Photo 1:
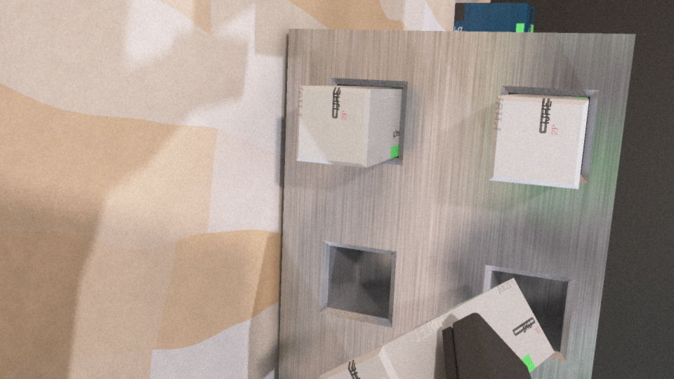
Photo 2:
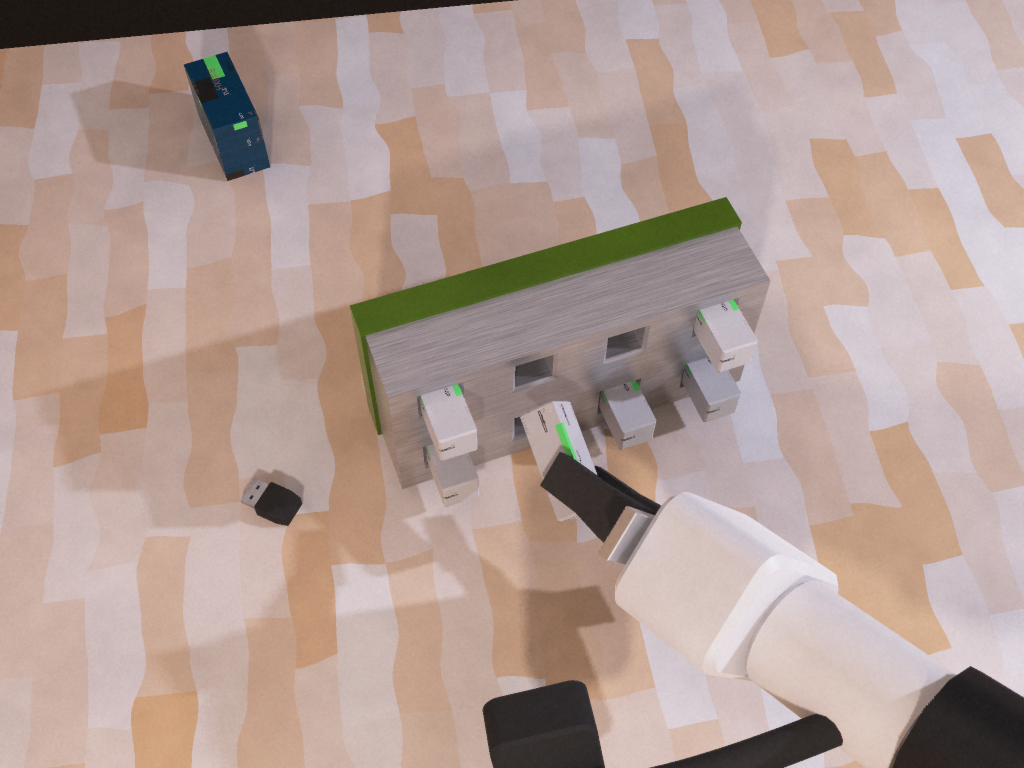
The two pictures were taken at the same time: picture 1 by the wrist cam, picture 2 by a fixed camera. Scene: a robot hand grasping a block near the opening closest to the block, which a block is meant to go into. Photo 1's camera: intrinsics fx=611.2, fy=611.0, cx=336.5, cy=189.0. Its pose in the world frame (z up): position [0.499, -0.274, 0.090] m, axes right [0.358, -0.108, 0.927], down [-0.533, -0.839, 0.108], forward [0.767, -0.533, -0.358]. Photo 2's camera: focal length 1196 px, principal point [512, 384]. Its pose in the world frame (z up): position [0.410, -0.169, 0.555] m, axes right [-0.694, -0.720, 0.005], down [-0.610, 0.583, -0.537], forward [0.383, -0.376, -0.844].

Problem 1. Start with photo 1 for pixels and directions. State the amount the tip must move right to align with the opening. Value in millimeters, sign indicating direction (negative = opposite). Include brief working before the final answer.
Tip at [503, 326], opening at [525, 312]
Gap along the axis ≈ 17.2 mm
Pushed straight in, it lands at [511, 303]
Its miss has a component of 15.7 px left
Scale that way ≈ 4.03 px/mm
Offset = 15.7 / 4.03 = 3.9 mm
Answer: 3.9
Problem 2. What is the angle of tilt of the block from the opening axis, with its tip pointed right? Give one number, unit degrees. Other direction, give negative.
18
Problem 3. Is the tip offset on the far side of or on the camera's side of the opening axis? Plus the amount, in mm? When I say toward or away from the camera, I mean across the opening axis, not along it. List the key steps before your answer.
Photo 1: tip at [503, 326], opening at [525, 312]
Photo 2: tip at [544, 407], opening at [535, 373]
Let g be the gap along the axis, d the offset away from photo 1's camera, and s the offset to the right in photo 1
s ≈ -3.9 mm
In photo 1 it looks 4.7 mm out along the axis: 0.35 g + 0.94 d + 0.03 s = 4.7
In photo 2 it looks 16.4 mm out along the axis: 0.86 g + 0.2 d - 0.46 s = 16.4
Solving: g = 17.3 mm, d = -1.3 mm
Answer: Camera's side, 1.3 mm
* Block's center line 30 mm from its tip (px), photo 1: [436, 369]
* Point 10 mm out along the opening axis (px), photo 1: [521, 326]
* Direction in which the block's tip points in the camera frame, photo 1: [0.65, -0.12, 0.75]
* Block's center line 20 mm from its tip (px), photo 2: [559, 447]
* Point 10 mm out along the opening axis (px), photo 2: [543, 390]
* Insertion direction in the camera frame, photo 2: [-0.35, -0.79, 0.50]
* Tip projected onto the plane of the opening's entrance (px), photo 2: [531, 378]
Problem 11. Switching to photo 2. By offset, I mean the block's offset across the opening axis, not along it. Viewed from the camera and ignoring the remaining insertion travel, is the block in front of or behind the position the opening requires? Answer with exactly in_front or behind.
behind
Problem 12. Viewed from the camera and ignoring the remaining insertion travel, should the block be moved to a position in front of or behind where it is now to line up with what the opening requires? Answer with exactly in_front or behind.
in_front
